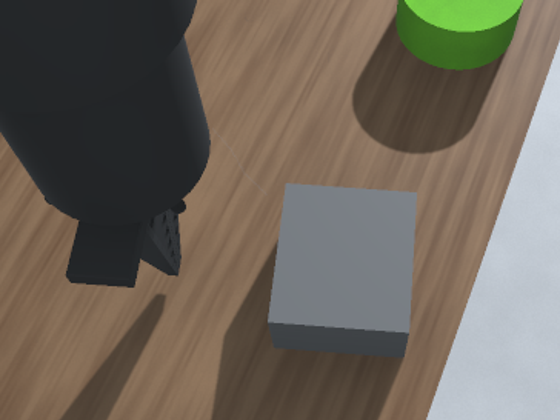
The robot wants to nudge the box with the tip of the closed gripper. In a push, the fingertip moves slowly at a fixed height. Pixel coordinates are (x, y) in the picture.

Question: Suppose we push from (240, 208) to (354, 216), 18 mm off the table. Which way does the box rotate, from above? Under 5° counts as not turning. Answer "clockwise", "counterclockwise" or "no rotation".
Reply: clockwise
